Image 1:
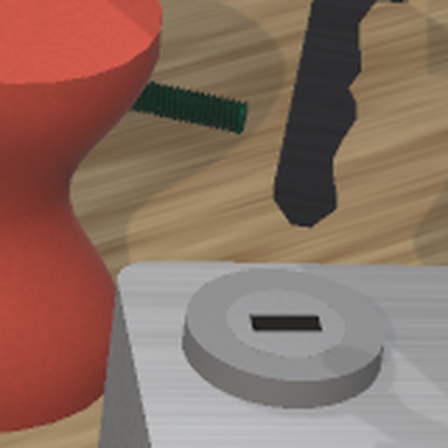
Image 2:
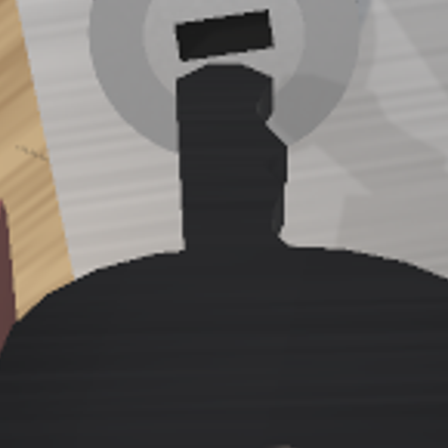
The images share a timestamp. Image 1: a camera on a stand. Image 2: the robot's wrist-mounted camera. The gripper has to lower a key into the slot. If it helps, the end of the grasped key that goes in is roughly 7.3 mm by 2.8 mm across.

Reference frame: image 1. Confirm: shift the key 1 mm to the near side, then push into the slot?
Not yet. Tilt the key's back end 3° left and 3° to the far side, pivoting on its tip. Twist it 9° counterclockwise, as seen from its back end. Then make that move, and slide it straight in.
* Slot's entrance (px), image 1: (285, 323)
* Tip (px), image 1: (301, 219)
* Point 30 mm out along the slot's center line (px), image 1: (319, 90)
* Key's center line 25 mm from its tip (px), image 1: (342, 28)
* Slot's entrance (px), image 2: (224, 35)
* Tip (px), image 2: (224, 80)
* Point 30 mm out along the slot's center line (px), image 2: (221, 176)
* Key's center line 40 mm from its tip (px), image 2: (260, 370)
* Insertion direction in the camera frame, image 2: [0.00, -0.28, 0.96]
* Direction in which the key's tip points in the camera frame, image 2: [-0.05, -0.33, 0.94]
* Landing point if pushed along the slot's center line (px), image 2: (225, 26)
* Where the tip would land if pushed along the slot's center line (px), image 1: (286, 319)

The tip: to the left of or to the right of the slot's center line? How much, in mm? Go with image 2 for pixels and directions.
0 mm

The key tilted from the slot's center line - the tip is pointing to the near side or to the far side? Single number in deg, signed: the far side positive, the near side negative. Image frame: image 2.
-3

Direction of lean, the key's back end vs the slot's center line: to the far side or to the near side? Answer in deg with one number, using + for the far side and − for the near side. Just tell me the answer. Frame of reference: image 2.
3

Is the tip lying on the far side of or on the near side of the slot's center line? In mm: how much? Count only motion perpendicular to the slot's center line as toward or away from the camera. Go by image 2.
Near side, 1 mm
